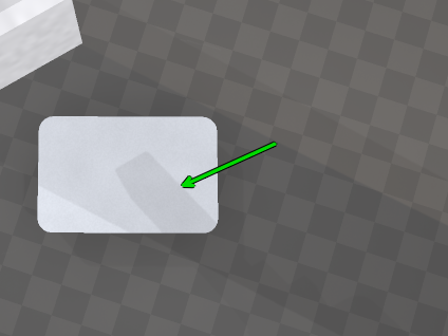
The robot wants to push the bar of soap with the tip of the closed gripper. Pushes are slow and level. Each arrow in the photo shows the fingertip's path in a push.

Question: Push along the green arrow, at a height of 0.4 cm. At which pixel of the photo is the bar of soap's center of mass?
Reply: (127, 174)

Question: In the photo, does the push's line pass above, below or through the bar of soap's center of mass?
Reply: Below it

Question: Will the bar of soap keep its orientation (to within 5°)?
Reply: No
